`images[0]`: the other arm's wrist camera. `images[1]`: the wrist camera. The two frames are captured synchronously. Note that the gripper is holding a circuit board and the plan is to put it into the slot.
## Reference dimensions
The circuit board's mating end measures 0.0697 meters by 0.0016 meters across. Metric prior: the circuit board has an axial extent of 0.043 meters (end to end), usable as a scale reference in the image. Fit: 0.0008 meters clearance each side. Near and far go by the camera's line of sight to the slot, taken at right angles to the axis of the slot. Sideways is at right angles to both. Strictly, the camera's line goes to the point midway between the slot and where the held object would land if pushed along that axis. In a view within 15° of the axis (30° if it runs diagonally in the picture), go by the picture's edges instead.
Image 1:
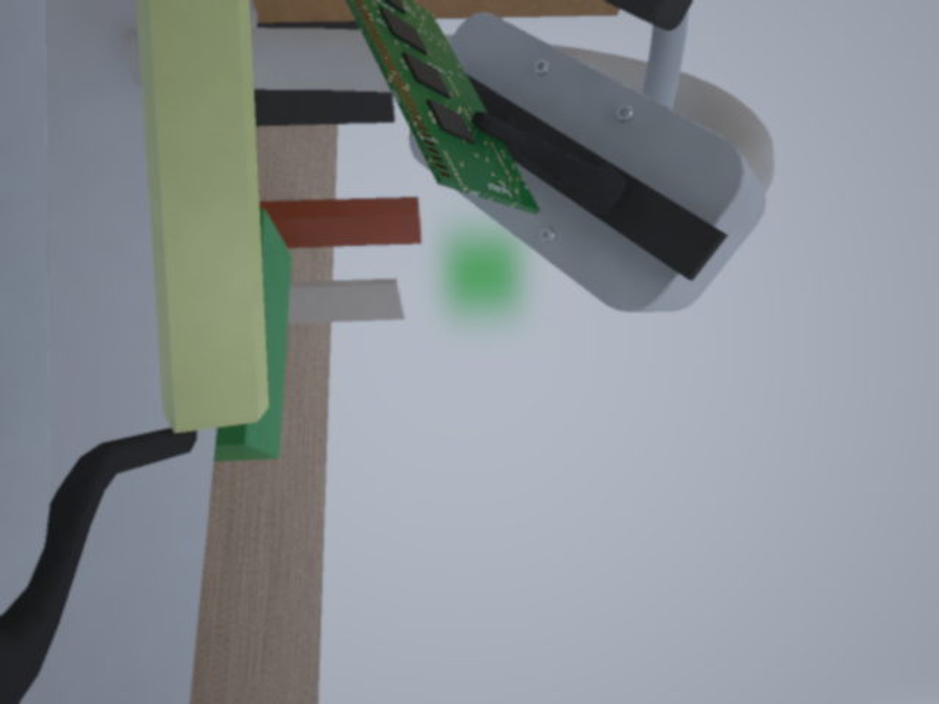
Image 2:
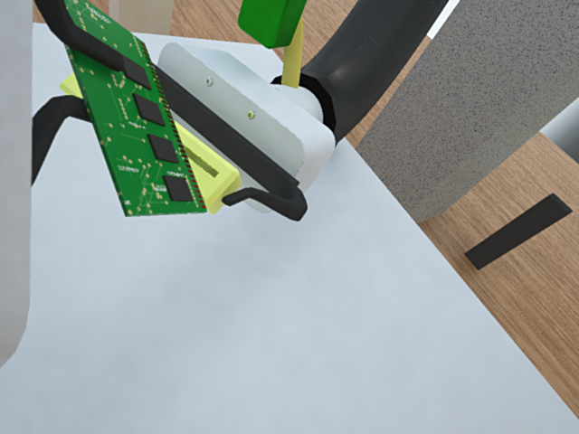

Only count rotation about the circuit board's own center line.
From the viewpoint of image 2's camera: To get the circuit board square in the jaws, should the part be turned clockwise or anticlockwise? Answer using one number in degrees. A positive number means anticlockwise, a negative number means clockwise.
-23
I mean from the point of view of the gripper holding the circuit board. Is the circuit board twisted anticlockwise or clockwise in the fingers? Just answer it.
anticlockwise
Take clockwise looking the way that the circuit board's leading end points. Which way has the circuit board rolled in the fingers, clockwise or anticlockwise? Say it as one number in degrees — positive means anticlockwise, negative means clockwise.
23
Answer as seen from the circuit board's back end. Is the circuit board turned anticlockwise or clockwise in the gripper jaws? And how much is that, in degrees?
23° anticlockwise
